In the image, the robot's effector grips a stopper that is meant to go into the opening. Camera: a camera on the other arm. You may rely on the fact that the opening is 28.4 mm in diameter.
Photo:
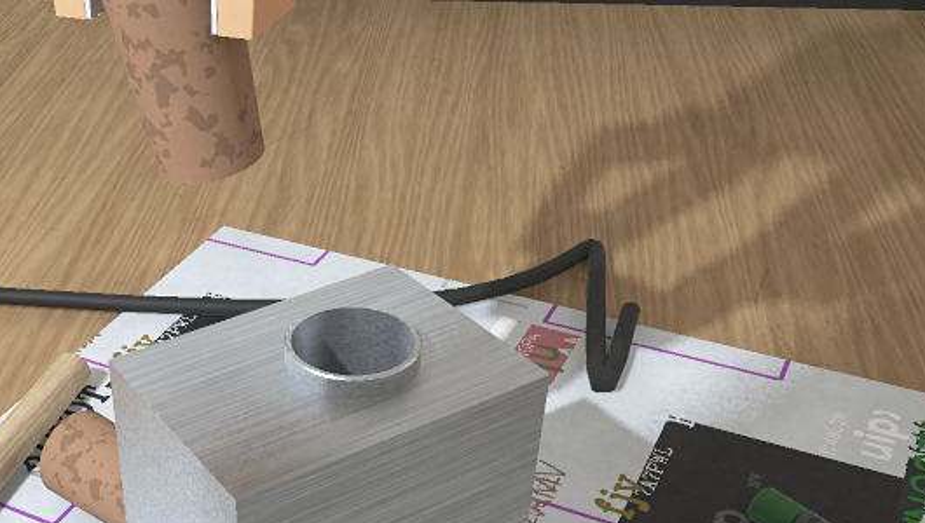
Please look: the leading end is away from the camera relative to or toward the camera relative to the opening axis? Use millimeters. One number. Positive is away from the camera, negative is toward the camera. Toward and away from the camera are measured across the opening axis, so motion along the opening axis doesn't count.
28.0
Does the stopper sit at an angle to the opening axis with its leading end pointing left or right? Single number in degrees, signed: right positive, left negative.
11.3
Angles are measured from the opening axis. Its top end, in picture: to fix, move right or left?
right
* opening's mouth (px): (352, 340)
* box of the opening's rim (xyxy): [291, 307, 415, 375]
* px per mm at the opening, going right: 4.4
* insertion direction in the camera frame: [0.05, 0.80, 0.60]
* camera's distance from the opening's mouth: 28.2 cm
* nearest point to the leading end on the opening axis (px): (356, 212)
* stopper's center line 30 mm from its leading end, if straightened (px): (206, 32)
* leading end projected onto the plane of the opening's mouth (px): (218, 280)
